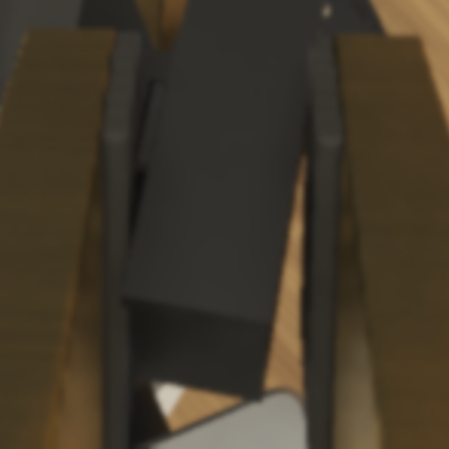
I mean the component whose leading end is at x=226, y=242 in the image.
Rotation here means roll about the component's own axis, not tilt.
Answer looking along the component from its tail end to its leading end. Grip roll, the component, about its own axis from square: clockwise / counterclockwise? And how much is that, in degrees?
clockwise, 9 degrees

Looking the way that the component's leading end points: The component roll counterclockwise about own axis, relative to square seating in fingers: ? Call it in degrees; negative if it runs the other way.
-9

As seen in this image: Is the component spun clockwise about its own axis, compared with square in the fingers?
yes

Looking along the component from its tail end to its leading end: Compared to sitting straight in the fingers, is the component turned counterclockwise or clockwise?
clockwise
